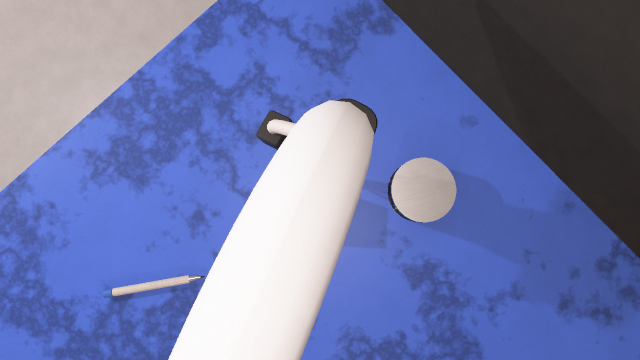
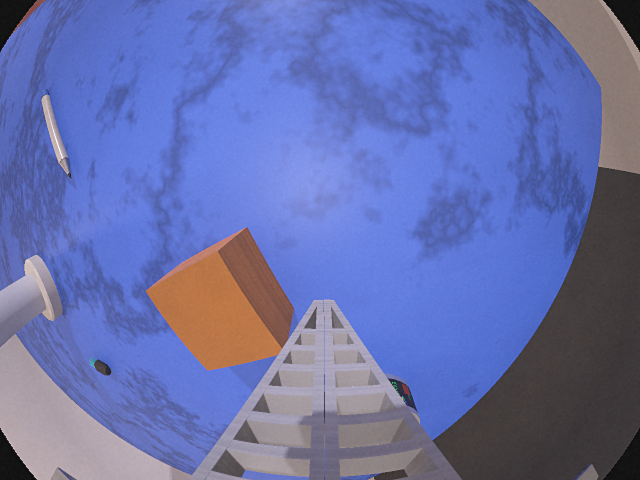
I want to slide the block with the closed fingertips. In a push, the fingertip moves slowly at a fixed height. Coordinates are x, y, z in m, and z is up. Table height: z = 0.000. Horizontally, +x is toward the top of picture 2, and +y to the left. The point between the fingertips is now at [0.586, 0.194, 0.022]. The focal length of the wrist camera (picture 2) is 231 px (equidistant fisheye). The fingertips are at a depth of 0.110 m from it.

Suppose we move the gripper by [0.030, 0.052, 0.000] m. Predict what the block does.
It slides, and turns counterclockwise by about 30° (seen from above).

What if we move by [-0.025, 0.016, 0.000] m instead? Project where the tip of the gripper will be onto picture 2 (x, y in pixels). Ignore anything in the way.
[293, 345]

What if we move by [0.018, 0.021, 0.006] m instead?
[276, 282]

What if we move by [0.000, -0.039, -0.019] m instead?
[390, 288]

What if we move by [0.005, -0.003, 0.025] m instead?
[333, 333]
